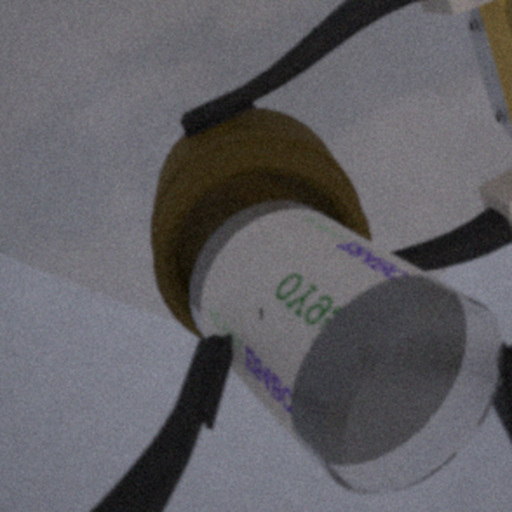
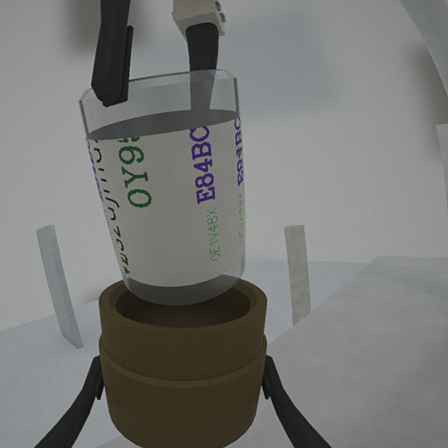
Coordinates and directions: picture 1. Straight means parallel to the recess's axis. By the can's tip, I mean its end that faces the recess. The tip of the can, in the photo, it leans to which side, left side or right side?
left
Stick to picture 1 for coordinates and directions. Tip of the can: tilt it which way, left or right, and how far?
21° to the right
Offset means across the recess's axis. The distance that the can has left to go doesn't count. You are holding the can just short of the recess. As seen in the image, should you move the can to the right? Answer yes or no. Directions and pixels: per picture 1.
Yes
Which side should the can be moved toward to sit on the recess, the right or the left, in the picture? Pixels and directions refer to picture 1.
right
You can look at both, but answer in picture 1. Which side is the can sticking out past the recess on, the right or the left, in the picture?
left
